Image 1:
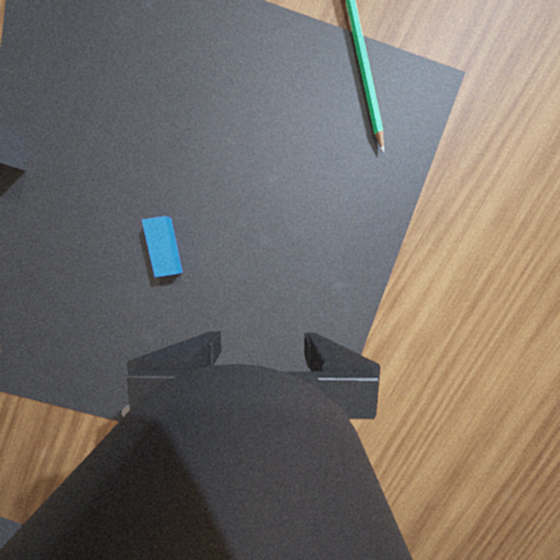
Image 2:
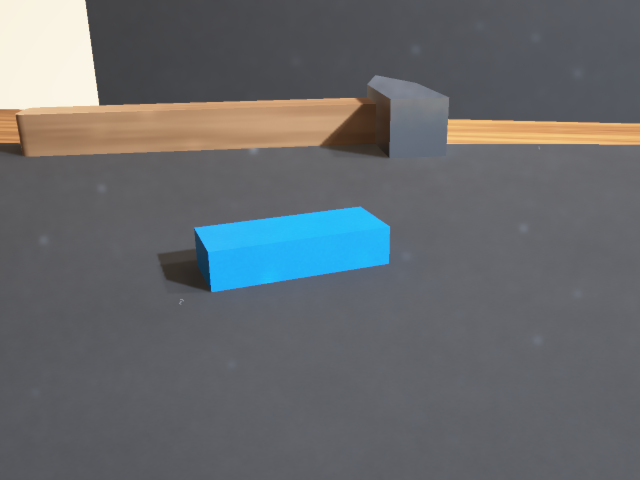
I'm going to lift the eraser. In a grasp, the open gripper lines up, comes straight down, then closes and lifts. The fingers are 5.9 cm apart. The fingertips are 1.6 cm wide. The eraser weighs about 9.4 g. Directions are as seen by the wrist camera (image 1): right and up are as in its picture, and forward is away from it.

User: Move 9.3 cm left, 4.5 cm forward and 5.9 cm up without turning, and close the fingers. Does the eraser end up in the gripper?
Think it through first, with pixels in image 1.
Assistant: Open fingertips: (133, 263) and (197, 264)
Their height above the table: 0.8 cm
Way in: clear.
The fingers overlap it by 0.3 cm from their tips.
Width at the pads: 2.2 cm
Once gripped, the pads press on it head-on.
Weight: about 9.4 g
Center of mass: (163, 247), 1.6 cm horizontally from the middle of where it's gripped
The pads can hold that.
Answer: Yes

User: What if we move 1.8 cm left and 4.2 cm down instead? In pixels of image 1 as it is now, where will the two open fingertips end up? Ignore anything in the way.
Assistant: (195, 400) and (278, 401)

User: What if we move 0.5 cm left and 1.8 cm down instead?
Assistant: (214, 366) and (297, 367)

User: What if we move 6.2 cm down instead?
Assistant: (221, 428) and (304, 429)

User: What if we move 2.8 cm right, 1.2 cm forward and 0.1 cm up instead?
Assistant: (262, 336) and (338, 337)

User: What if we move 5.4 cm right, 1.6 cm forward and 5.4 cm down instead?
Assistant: (295, 404) and (370, 405)

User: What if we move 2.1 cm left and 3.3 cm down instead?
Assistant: (191, 387) and (274, 388)
